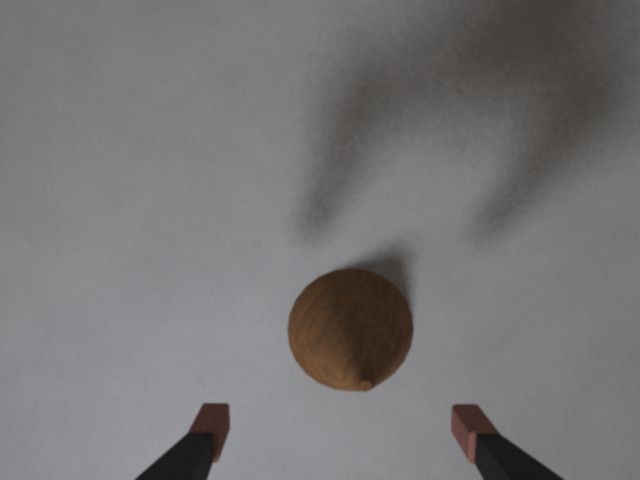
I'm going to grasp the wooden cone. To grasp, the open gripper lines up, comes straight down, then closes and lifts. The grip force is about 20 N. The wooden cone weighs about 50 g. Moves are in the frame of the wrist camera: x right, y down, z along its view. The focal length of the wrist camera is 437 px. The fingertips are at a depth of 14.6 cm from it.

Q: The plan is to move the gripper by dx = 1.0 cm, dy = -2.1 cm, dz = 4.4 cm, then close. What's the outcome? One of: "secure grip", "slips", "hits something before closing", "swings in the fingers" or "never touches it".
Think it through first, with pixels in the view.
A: Open fingertips: (273, 328) and (443, 329)
Their height above the table: 4.0 cm
Way in: clear.
The fingers overlap it by 1.1 cm from their tips.
They meet a corner or a slope.
That's too steep for friction to hold.
Answer: slips

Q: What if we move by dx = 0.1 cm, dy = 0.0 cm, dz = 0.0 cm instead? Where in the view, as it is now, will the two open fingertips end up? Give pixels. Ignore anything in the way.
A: (233, 417) and (454, 418)
